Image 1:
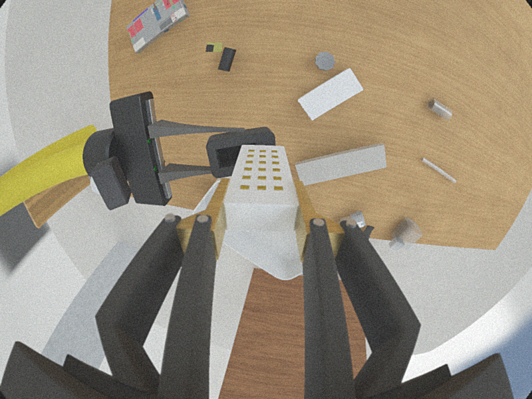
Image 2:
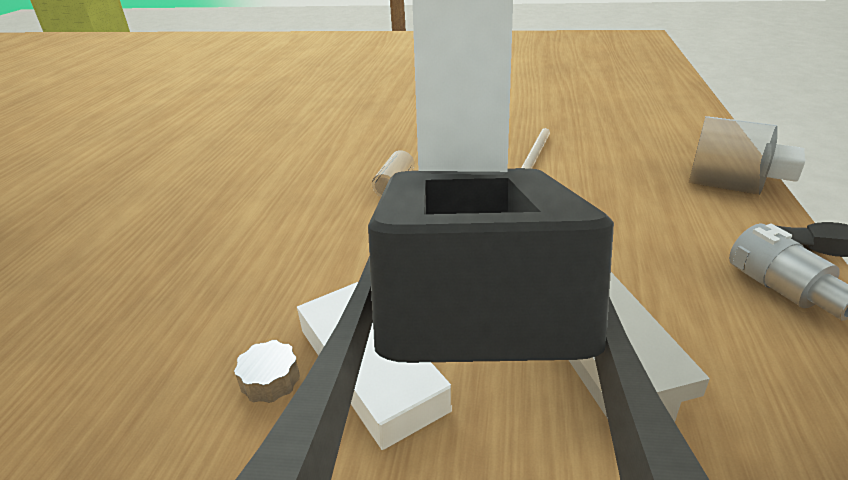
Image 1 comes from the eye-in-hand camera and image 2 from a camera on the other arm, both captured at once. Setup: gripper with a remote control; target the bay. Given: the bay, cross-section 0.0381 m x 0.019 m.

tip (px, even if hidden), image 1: (262, 154)
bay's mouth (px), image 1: (237, 155)
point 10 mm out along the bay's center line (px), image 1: (237, 159)
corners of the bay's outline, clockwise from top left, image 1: (215, 149), (256, 142), (258, 161), (219, 168)
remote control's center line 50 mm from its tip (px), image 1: (261, 179)
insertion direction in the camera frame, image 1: [-0.17, -0.53, 0.83]
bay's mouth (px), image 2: (473, 193)
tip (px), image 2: (468, 151)
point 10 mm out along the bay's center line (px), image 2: (473, 141)
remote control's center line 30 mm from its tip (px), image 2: (468, 12)
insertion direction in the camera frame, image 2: [0.02, 0.97, 0.25]
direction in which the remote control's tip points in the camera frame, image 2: [0.03, 0.91, 0.41]
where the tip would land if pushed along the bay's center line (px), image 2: (468, 176)
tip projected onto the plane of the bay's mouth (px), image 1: (261, 152)
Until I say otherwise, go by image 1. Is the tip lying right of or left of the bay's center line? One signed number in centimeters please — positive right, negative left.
2.27
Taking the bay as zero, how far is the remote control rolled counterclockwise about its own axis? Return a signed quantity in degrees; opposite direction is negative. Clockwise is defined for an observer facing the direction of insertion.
-8
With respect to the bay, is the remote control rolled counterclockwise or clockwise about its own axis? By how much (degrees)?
clockwise, 8°
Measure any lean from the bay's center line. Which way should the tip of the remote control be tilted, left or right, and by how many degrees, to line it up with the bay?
Left, 9 degrees
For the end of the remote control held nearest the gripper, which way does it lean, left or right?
left
